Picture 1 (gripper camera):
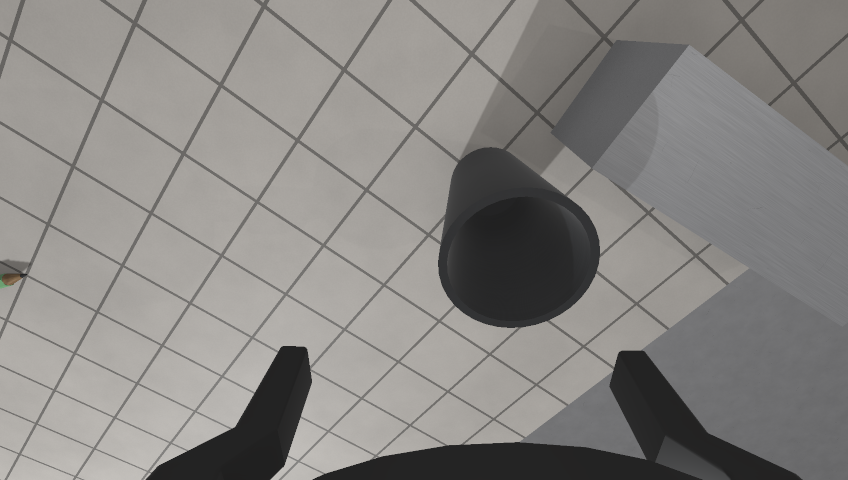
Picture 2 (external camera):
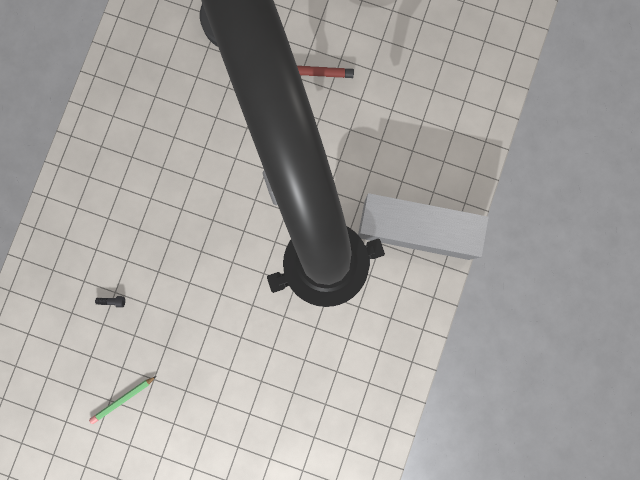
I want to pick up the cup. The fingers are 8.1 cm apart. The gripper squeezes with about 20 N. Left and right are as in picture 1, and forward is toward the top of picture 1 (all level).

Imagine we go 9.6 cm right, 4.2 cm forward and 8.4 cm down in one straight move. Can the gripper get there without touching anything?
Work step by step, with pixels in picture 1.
Path of the gripper's tip: (461, 368) to (692, 138)
Height above the table: 14.8 cm to 6.4 cm
After 9.0 cm, a finger hits the cup at (521, 188).
Answer: No
